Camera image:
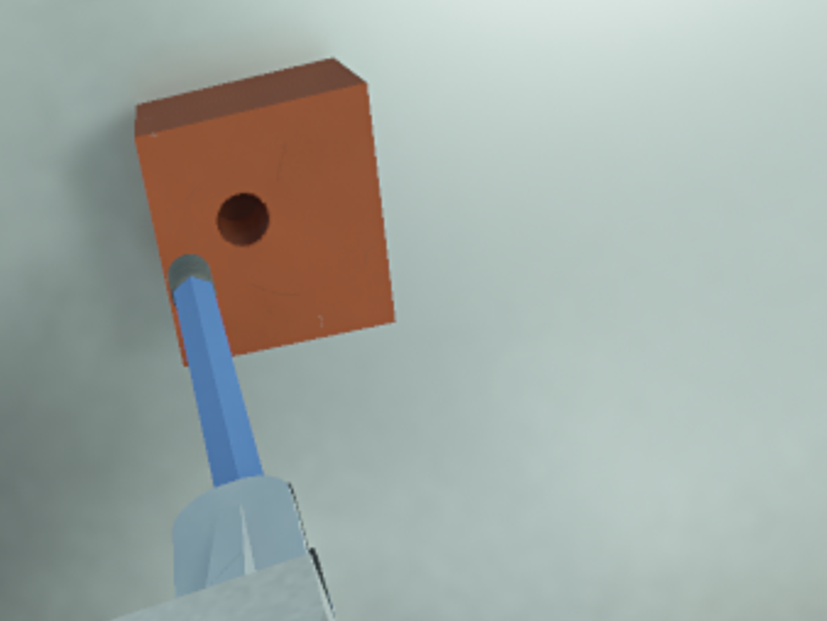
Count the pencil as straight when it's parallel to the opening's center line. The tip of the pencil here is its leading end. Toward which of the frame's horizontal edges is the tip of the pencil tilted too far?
Toward the top edge
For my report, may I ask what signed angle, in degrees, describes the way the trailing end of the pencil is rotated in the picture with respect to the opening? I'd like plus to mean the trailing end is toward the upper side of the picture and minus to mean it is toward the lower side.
-8°
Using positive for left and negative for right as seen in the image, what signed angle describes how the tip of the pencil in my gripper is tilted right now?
4°
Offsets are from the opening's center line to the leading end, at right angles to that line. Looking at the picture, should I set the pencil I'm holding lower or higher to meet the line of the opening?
higher
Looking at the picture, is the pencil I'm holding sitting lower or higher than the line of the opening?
lower
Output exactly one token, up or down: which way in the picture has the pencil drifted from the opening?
down
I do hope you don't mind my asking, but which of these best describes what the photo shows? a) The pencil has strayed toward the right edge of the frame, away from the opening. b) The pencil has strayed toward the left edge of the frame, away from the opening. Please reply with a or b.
b
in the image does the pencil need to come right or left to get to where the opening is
right
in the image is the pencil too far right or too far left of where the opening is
too far left
